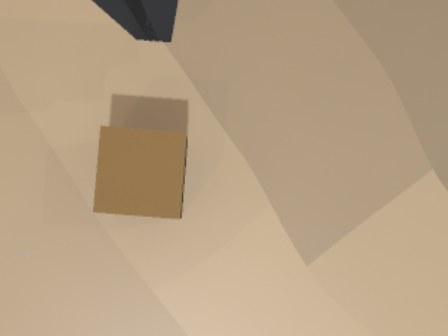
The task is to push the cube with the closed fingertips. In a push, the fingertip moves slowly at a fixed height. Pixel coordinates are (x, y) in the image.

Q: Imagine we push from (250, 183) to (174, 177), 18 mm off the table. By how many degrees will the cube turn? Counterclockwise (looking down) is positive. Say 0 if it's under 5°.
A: 0

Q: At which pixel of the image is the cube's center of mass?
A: (144, 175)

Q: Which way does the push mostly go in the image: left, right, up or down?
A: left
